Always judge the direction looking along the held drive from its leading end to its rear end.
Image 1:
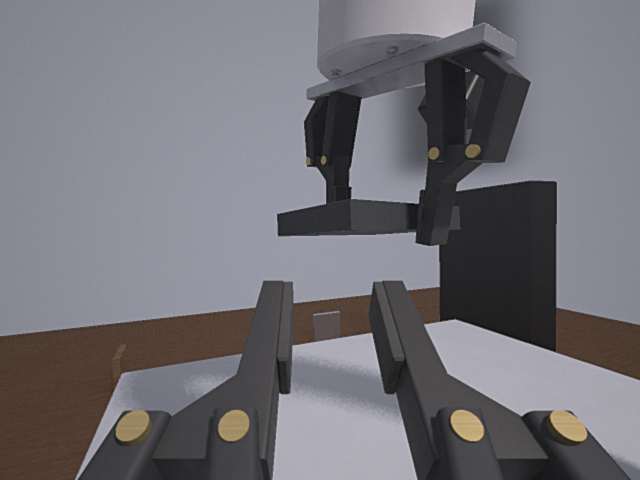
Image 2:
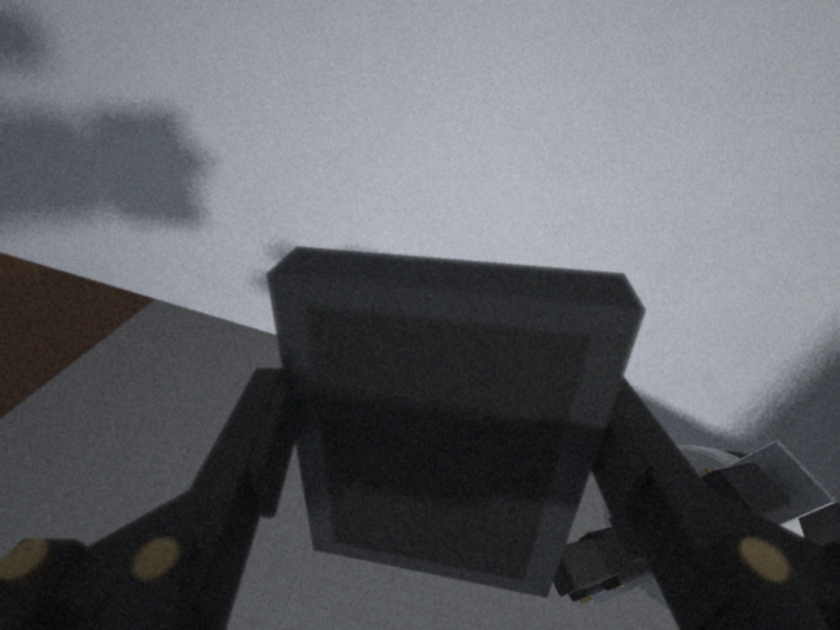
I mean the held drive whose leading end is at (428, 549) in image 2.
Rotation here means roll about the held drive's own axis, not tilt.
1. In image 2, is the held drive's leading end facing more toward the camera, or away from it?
away

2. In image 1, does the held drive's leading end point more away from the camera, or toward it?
toward

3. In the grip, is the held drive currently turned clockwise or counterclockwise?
counterclockwise
